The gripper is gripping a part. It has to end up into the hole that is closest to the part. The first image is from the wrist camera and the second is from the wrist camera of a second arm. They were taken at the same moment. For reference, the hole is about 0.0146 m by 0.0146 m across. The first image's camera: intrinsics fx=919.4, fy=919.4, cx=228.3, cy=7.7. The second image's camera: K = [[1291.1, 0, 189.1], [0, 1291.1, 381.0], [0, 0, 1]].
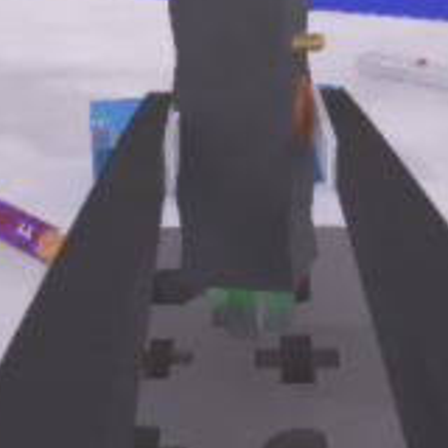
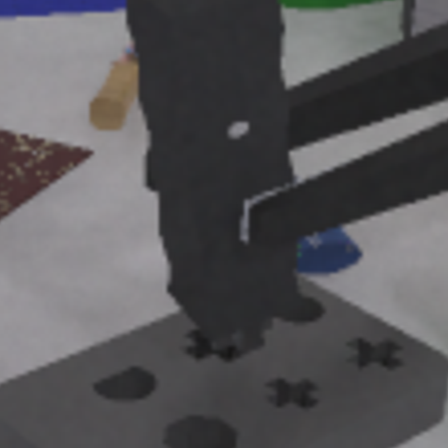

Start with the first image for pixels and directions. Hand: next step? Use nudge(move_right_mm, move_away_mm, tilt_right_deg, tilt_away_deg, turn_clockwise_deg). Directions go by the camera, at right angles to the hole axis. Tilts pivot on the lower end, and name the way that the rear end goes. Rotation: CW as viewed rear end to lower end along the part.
nudge(7.4, -0.2, 1, -11, -14)

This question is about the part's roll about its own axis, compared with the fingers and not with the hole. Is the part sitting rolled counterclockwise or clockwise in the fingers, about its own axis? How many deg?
Clockwise, 16 degrees

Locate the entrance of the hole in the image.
x=296, y=358

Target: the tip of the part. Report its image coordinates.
x=253, y=325

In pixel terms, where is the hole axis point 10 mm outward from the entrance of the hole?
x=296, y=306

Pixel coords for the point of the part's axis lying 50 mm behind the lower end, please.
x=243, y=35

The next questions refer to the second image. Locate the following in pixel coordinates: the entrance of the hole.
x=215, y=344

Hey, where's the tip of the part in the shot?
x=238, y=334

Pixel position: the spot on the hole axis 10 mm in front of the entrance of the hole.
x=216, y=304

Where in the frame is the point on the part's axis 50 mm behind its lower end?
x=215, y=126

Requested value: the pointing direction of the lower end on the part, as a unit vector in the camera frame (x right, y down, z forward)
[0.11, 0.74, 0.66]

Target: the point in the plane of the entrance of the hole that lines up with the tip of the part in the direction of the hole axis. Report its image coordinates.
x=237, y=359

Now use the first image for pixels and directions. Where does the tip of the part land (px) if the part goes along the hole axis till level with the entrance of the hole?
x=254, y=357
